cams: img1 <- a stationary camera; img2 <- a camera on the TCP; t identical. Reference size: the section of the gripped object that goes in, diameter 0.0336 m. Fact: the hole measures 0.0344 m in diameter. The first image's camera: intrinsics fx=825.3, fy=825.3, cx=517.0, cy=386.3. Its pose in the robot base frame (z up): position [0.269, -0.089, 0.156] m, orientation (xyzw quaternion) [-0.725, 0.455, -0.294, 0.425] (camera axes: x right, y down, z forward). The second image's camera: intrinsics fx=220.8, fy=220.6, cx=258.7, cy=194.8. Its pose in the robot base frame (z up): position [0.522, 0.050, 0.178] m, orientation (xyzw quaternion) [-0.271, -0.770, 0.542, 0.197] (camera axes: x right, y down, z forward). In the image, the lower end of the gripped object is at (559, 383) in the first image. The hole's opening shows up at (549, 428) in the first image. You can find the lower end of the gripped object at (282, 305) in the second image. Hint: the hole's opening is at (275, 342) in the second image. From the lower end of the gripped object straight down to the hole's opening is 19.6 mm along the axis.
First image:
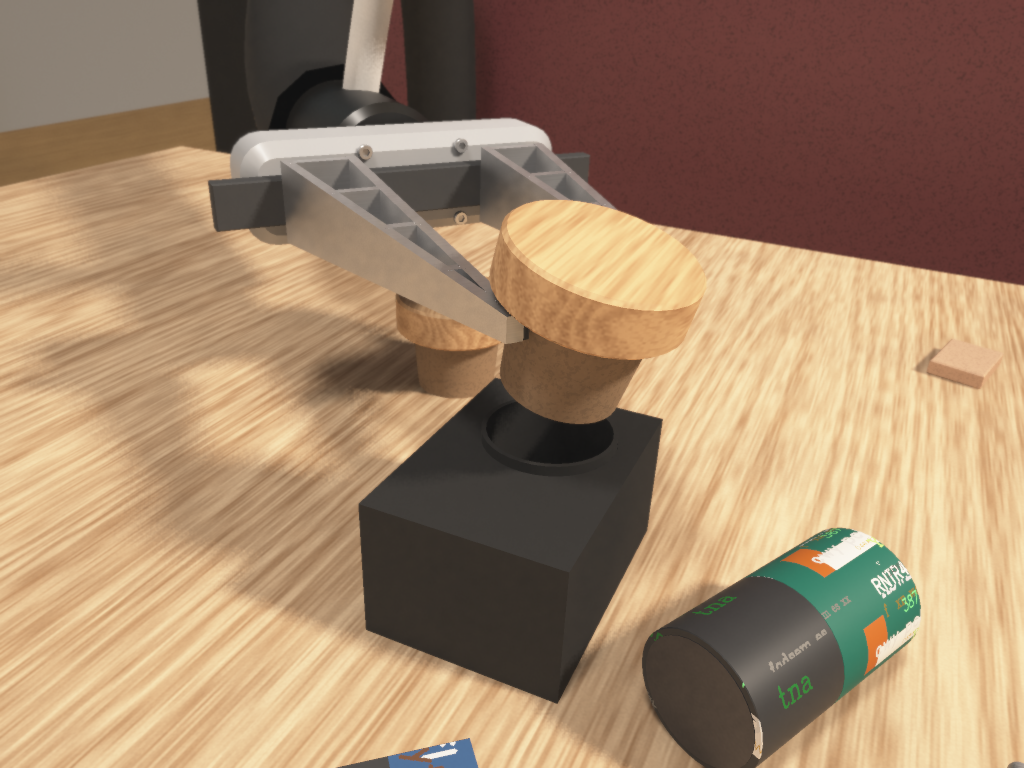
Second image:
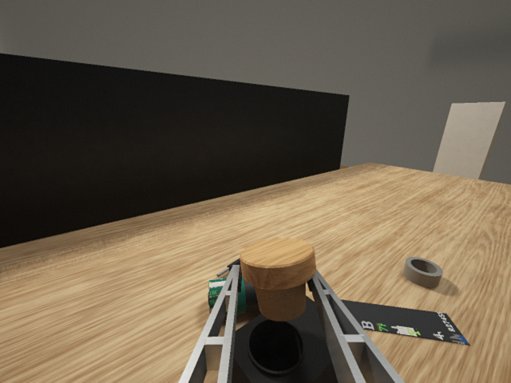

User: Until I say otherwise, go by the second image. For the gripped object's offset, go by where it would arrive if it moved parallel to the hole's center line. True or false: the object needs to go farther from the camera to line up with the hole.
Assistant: False

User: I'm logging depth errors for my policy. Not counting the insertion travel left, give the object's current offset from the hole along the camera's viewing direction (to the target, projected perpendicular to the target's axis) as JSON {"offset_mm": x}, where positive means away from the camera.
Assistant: {"offset_mm": 10.9}

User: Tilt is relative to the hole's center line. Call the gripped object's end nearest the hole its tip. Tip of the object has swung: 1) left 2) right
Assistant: 2

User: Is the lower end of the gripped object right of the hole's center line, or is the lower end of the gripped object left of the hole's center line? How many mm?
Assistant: 2.9 mm right

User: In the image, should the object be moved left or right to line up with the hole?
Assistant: Left

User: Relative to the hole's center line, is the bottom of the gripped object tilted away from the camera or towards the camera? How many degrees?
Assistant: 12 degrees towards

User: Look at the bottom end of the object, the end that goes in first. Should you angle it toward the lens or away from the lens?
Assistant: away
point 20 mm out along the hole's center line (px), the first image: (554, 362)
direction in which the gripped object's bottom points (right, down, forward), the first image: [-0.24, 0.78, 0.57]
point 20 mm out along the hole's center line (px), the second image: (276, 318)
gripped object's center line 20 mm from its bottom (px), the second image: (279, 276)
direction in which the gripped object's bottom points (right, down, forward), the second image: [0.11, 0.99, 0.12]
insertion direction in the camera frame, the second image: [-0.01, 0.94, 0.33]
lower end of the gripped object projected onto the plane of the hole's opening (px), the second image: (281, 327)
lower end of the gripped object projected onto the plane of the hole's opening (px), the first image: (554, 451)

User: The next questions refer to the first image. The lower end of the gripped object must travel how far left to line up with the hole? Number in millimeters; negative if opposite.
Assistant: 1.6

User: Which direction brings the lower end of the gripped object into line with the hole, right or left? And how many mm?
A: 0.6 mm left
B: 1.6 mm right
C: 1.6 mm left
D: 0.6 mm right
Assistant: C
